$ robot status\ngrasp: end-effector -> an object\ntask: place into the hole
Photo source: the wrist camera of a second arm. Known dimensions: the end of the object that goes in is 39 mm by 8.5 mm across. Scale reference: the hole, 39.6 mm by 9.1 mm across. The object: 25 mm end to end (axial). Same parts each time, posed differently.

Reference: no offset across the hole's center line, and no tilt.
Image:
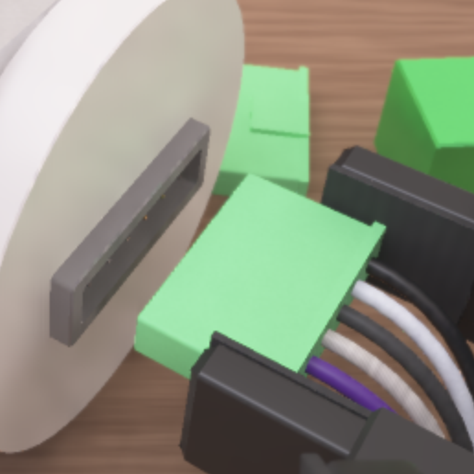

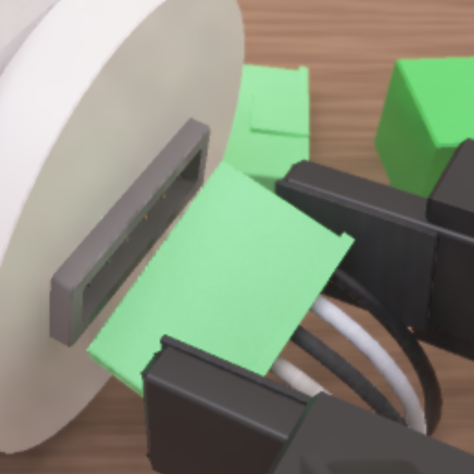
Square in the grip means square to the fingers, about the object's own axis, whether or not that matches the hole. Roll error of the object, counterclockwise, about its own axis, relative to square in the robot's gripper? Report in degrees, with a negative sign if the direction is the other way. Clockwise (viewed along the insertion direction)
26
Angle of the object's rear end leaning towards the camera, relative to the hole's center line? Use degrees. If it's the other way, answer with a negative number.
-10
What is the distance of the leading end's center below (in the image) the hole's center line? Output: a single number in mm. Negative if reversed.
3.0
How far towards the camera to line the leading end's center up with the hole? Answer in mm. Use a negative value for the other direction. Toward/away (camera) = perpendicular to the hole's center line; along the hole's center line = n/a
-2.8
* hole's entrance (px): (144, 232)
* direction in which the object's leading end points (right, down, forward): [-0.80, -0.54, 0.28]
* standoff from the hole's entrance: 4.5 mm

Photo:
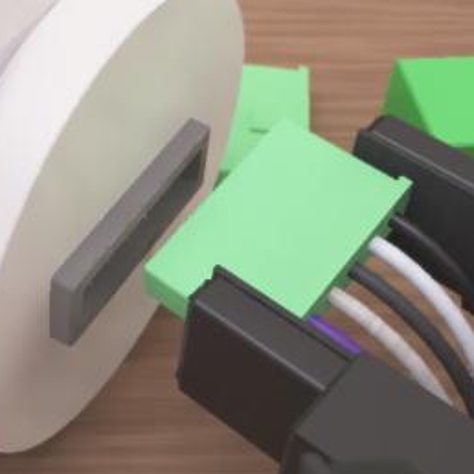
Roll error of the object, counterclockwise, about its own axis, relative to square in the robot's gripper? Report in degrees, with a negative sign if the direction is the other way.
12
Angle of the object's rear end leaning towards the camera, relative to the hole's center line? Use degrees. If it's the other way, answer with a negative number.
5
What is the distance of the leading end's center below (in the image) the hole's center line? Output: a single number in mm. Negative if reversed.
-9.8
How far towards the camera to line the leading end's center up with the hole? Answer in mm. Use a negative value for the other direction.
2.9
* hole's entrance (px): (144, 232)
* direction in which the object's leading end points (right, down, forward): [-0.73, -0.45, 0.51]
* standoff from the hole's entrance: 8.2 mm

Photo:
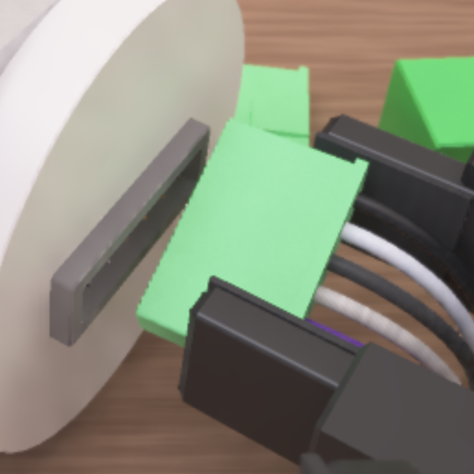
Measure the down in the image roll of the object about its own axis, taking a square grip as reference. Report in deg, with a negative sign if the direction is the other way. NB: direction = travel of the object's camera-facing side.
24
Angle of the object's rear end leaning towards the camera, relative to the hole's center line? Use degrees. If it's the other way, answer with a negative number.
-4
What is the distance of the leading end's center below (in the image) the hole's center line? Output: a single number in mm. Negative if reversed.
-4.8
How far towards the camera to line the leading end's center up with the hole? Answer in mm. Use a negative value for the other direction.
4.1
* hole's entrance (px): (144, 232)
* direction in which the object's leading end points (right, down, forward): [-0.87, -0.33, 0.36]
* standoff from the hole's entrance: 4.4 mm

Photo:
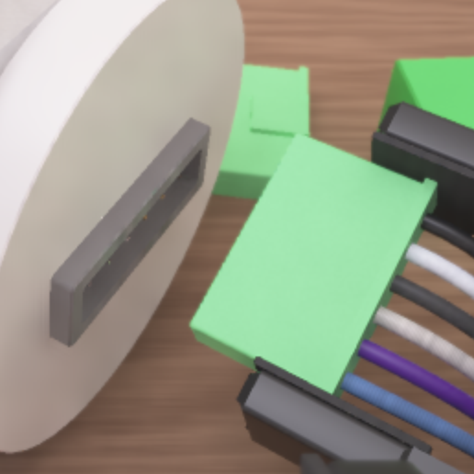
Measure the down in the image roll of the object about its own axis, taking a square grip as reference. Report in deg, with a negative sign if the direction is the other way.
0
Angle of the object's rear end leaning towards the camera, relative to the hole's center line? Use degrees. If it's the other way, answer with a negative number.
2
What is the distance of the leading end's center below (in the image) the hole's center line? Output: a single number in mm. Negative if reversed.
-7.2
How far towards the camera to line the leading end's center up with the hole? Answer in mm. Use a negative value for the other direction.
6.4
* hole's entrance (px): (144, 232)
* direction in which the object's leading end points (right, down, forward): [-0.81, -0.35, 0.46]
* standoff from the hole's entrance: 14.6 mm

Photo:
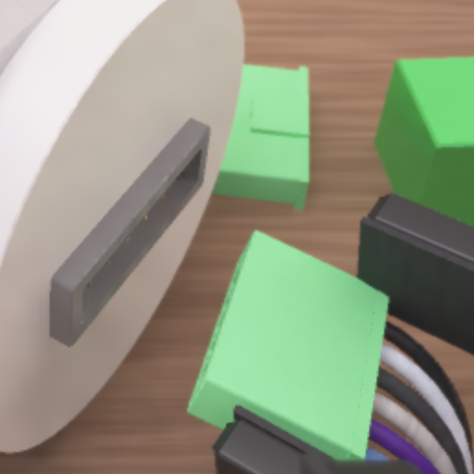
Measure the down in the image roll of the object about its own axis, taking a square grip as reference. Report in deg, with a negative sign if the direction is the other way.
-23
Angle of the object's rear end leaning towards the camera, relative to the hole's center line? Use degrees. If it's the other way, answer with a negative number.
-17
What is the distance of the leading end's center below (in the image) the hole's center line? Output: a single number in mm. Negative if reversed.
6.3
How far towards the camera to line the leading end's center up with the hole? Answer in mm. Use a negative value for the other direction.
-1.8
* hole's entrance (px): (144, 232)
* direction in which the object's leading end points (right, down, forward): [-0.90, -0.42, 0.15]
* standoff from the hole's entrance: 18.4 mm

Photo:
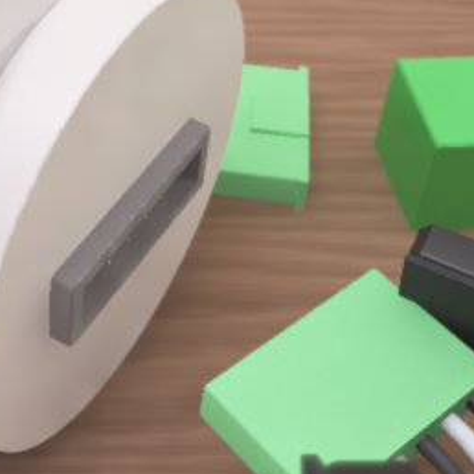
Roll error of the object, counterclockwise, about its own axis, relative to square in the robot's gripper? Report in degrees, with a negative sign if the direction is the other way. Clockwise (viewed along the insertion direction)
-14
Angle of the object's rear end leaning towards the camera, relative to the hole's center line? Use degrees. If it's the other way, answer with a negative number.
10
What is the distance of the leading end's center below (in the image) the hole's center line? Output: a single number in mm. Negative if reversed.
5.1
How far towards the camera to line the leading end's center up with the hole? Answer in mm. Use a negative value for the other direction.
3.8
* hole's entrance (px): (144, 232)
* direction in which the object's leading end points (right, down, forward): [-0.60, -0.55, 0.59]
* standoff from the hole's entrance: 28.6 mm

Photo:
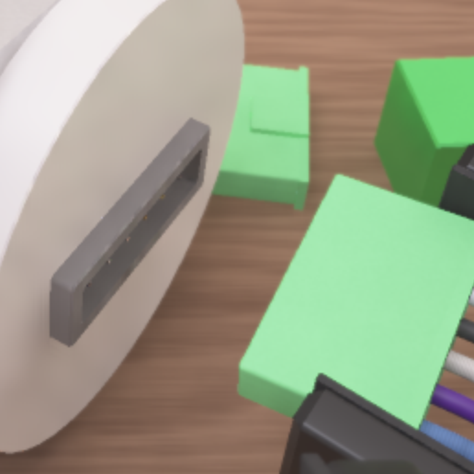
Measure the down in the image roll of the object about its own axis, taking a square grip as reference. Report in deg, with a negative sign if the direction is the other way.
0
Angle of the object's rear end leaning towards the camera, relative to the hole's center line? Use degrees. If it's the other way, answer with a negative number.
0
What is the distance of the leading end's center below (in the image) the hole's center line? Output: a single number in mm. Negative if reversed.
-3.4
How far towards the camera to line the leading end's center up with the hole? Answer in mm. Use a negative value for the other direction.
-10.6
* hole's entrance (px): (144, 232)
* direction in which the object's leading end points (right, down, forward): [-0.86, -0.30, 0.42]
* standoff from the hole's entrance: 27.2 mm
